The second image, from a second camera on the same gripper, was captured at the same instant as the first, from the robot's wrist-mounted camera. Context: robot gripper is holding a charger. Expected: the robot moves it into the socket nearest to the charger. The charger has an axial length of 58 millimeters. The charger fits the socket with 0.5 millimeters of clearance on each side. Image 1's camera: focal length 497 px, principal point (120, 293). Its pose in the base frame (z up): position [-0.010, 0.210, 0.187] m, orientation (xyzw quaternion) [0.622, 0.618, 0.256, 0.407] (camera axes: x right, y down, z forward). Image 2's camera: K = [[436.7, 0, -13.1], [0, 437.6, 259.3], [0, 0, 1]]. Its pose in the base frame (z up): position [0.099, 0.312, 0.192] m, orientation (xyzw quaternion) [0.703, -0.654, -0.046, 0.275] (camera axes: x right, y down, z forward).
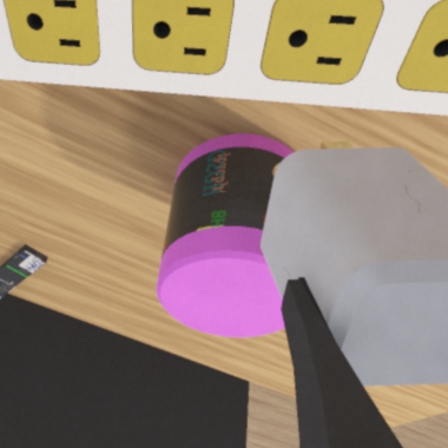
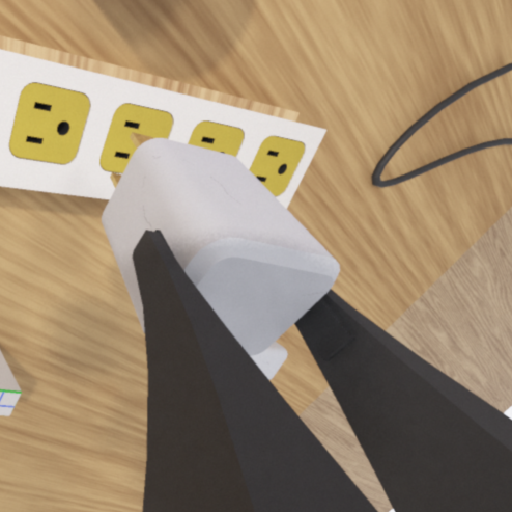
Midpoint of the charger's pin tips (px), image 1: (306, 169)
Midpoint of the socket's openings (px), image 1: (317, 40)
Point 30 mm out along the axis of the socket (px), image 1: (321, 100)
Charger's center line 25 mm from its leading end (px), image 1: (343, 224)
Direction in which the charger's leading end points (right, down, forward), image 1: [-0.03, -0.65, 0.76]
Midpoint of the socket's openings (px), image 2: (50, 125)
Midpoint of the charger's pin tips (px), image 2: (146, 161)
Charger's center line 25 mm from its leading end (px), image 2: (177, 210)
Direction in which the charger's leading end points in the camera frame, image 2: [-0.03, -0.65, 0.76]
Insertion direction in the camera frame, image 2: [-0.30, -0.45, 0.84]
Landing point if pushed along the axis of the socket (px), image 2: (60, 124)
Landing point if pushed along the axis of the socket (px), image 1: (302, 43)

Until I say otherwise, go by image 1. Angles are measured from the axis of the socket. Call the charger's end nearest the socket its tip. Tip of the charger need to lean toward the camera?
Yes

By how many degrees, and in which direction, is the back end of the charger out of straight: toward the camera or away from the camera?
12°, toward the camera

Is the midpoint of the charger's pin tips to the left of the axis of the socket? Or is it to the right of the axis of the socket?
Left

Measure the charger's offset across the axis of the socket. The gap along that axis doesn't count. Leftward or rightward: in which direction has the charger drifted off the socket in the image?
Leftward

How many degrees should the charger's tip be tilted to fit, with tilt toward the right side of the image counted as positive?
16°

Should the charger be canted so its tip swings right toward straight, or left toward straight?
Right

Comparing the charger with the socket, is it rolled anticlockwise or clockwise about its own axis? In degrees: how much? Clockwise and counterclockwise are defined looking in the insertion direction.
0°

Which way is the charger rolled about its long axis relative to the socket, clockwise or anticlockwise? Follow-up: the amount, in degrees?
0°
